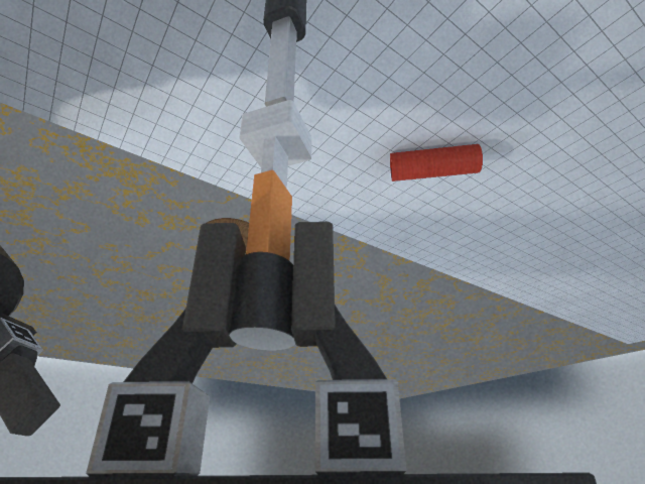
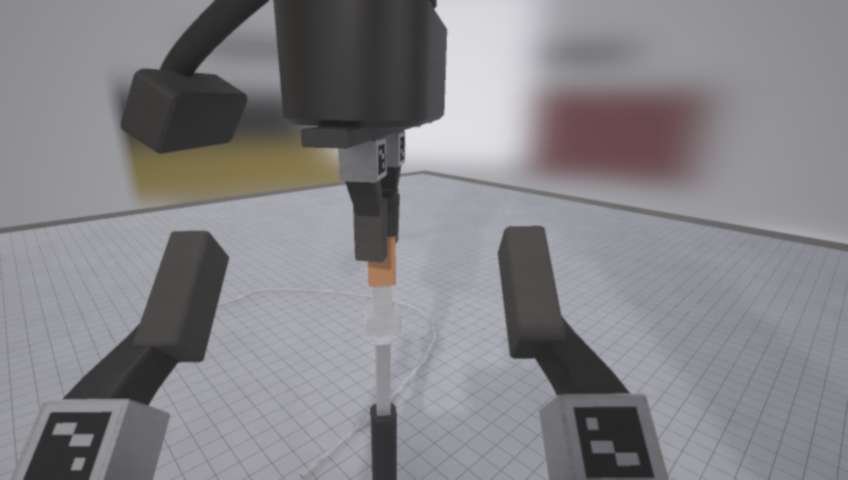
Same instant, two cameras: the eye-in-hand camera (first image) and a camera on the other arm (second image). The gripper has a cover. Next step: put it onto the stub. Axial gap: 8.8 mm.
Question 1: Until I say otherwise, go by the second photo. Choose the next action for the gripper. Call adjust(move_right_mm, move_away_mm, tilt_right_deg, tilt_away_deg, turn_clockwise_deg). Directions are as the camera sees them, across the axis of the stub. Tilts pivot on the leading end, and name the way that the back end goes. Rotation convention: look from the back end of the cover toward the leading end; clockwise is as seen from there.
adjust(-0.1, 0.0, 0, 0, 0)

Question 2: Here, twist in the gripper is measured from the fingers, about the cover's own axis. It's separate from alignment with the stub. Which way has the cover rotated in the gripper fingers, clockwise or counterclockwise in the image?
Counterclockwise

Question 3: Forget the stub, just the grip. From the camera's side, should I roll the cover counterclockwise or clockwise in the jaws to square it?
clockwise

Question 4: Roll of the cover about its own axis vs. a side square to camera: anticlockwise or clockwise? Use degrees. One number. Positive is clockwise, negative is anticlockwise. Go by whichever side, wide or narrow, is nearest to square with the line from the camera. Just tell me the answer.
-4
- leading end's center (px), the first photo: (278, 126)
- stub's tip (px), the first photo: (279, 108)
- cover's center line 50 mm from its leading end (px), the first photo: (269, 257)
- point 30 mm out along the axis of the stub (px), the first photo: (274, 175)
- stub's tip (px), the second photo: (382, 340)
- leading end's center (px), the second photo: (382, 326)
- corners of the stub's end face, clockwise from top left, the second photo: (374, 337), (388, 336), (390, 344), (375, 345)
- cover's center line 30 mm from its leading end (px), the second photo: (381, 275)
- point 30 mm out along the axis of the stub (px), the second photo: (381, 291)
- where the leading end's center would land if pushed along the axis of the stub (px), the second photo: (382, 340)
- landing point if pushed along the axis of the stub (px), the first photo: (279, 108)
